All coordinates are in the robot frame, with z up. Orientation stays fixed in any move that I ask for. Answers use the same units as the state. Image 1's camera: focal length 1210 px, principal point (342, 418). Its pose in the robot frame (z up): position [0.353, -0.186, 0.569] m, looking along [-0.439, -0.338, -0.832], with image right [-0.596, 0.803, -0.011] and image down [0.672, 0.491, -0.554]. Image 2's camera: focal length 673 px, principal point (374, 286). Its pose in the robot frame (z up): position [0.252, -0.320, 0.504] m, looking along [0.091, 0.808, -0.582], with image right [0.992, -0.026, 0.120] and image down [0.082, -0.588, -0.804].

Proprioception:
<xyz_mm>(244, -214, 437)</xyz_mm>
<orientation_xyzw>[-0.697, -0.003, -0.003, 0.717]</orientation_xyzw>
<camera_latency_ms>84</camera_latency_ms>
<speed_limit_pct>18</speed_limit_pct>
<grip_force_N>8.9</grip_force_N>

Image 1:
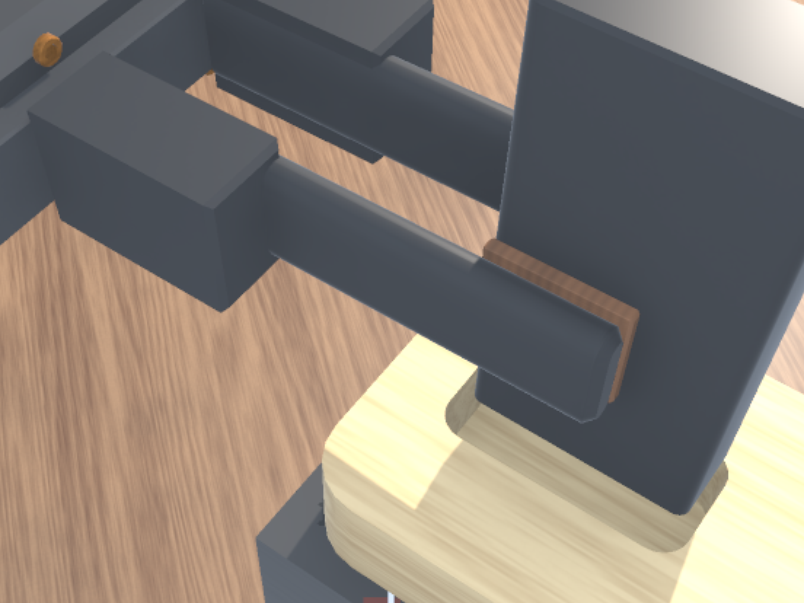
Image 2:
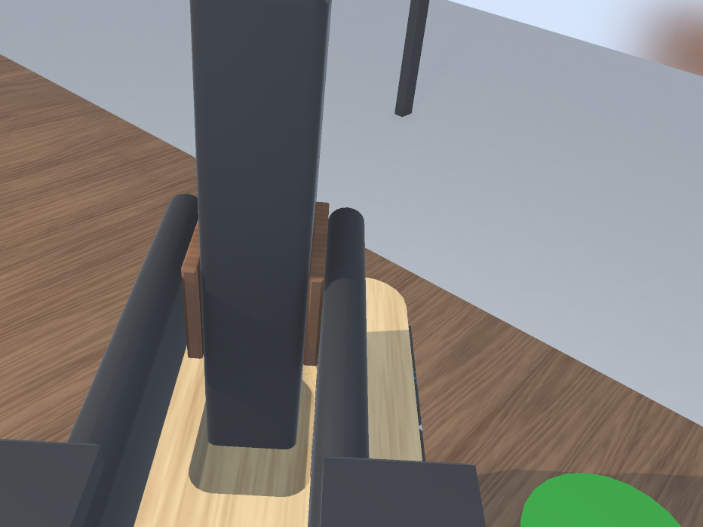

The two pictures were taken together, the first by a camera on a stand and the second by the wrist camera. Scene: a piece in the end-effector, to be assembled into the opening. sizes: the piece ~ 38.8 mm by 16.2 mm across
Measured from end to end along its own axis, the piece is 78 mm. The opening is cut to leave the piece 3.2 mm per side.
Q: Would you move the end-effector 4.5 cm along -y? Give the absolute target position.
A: (244, -259, 437)
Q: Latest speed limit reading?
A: 18%
